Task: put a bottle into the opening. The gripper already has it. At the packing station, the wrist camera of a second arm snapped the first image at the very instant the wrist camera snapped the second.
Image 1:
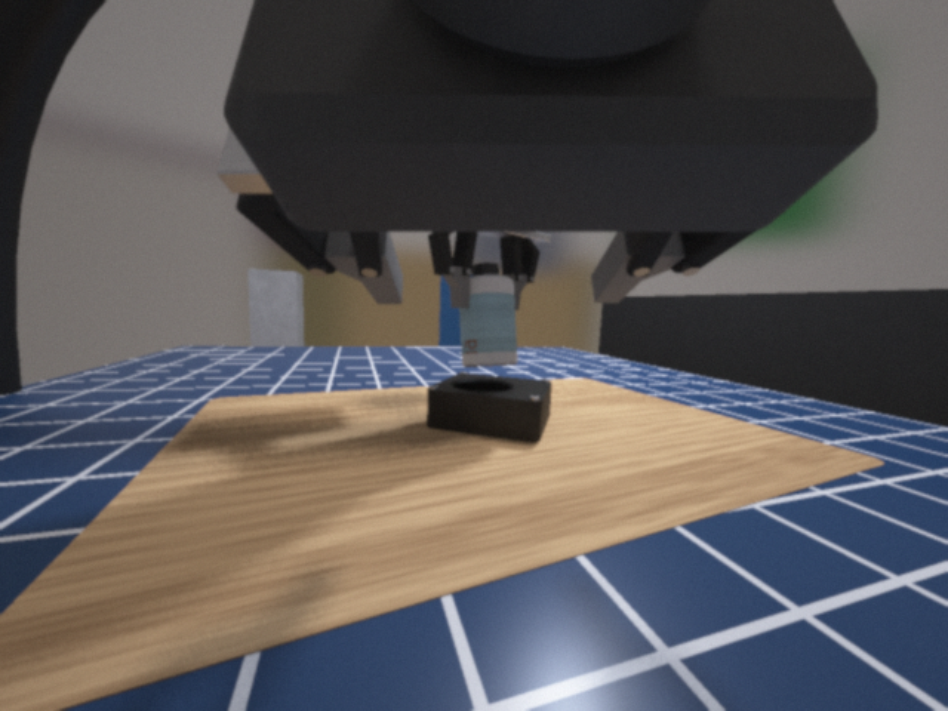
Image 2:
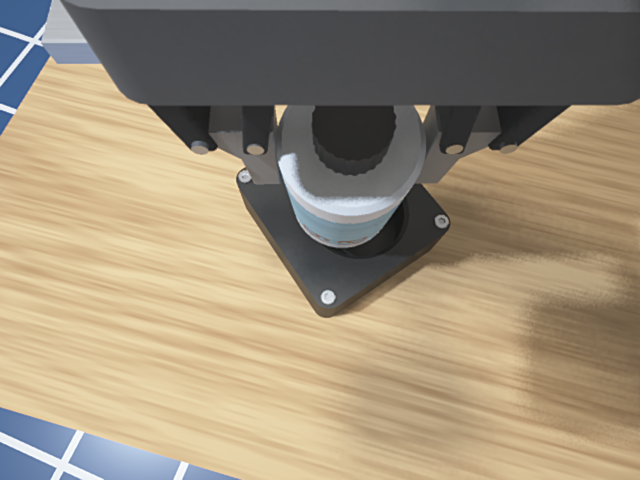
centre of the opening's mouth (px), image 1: (482, 384)
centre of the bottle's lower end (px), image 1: (490, 366)
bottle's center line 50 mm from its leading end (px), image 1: (486, 303)
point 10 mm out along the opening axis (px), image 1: (482, 372)
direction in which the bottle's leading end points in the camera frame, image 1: [0.05, 1.00, -0.04]
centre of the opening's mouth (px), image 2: (357, 209)
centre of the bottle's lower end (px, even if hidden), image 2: (341, 200)
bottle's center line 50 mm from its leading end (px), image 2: (347, 161)
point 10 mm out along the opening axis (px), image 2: (360, 201)
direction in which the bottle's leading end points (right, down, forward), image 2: [0.01, 0.16, 0.99]
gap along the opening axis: 14 mm
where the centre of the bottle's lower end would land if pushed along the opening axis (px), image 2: (339, 212)
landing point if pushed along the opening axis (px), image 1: (489, 383)
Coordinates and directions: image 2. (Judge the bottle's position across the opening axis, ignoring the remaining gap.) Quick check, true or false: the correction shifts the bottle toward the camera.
False
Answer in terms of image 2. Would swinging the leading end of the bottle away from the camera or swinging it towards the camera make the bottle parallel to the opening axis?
towards
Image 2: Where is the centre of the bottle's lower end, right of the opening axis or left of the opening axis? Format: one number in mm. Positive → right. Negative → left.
-8
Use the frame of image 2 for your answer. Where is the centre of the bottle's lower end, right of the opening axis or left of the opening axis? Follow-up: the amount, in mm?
left, 8 mm
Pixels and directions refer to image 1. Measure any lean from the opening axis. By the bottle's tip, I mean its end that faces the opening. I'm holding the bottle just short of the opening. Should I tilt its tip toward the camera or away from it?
Away from the camera.
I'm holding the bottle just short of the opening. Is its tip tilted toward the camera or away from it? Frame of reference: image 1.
Toward the camera.
